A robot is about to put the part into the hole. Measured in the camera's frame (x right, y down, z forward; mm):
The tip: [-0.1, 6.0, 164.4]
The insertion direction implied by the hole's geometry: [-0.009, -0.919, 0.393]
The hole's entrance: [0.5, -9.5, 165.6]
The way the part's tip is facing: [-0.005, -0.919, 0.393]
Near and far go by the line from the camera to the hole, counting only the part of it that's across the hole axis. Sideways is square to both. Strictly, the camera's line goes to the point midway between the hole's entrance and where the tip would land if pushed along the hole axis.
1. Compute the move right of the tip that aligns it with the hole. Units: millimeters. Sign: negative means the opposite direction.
+1
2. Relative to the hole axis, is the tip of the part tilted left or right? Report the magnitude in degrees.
0°
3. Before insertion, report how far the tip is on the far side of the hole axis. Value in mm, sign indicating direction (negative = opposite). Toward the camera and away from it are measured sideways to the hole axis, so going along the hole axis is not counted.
+5
